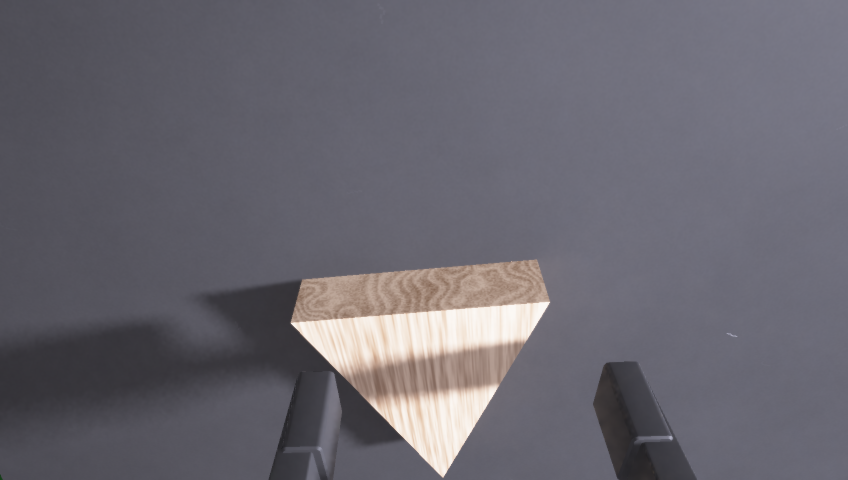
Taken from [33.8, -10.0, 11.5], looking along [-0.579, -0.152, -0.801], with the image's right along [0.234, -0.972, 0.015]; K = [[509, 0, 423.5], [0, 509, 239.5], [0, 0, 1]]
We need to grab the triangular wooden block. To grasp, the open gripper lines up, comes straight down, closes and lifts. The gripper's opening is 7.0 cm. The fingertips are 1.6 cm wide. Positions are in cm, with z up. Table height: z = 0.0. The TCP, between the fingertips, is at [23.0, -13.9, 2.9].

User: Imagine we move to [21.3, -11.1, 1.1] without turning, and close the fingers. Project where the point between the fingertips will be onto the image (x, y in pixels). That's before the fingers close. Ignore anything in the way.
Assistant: [360, 361]

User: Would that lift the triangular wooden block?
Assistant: No
